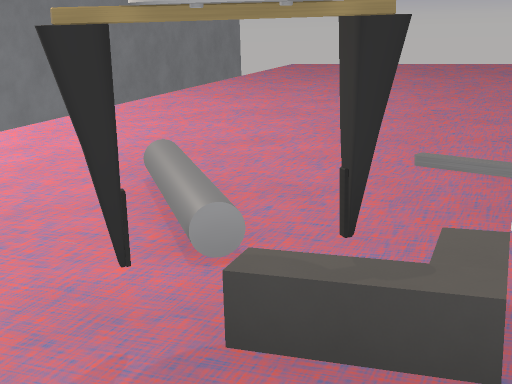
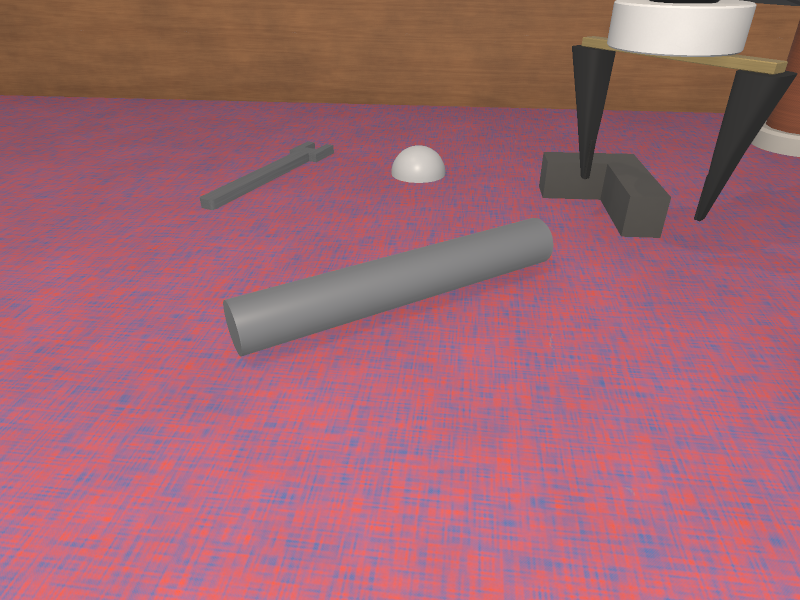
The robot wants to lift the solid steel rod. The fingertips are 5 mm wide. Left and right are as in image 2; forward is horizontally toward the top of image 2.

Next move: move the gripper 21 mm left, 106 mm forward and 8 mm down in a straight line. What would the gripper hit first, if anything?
The L-shaped block
